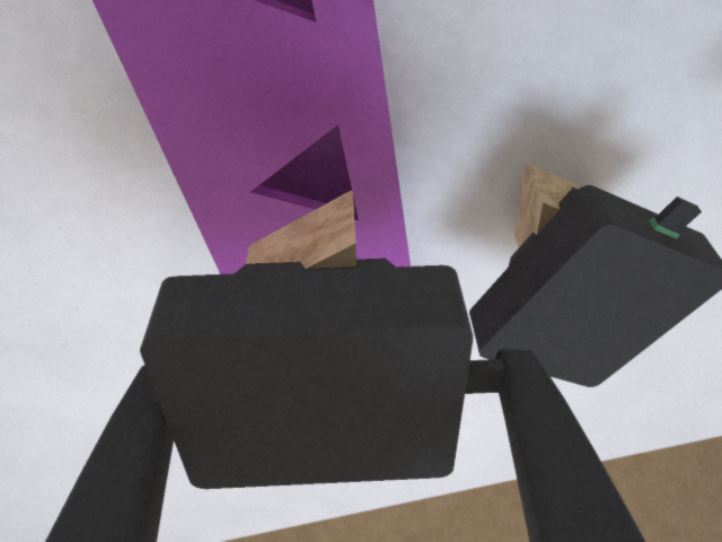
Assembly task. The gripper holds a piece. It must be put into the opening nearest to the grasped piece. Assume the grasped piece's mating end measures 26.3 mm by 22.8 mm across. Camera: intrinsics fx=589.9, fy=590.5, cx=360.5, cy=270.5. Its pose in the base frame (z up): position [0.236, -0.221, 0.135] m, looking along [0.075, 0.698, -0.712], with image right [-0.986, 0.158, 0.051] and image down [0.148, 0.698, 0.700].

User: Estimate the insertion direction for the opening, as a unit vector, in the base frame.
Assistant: [0.00, 0.00, -1.00]
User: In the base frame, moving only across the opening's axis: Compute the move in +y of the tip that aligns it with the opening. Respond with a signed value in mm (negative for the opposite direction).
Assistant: -3.0
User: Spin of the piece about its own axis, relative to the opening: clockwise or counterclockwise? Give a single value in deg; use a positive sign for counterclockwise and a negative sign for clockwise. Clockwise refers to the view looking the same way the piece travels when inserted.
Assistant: -8
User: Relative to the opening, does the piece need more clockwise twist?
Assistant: No.
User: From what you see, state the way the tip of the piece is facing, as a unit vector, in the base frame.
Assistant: [0.00, 0.08, -1.00]
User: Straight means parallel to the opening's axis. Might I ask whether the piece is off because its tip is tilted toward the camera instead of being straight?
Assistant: No
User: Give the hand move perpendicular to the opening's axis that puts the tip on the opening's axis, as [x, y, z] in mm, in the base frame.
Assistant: [0.2, -3.0, 0.0]
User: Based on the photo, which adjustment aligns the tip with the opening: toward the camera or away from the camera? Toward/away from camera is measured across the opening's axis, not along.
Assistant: toward
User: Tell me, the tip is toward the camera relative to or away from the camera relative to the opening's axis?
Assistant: away
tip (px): (319, 240)
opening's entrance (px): (315, 181)
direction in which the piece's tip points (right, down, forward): [-0.04, -0.64, 0.76]
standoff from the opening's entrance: 17.8 mm
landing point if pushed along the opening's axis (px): (319, 191)
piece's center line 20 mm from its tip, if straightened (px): (319, 309)
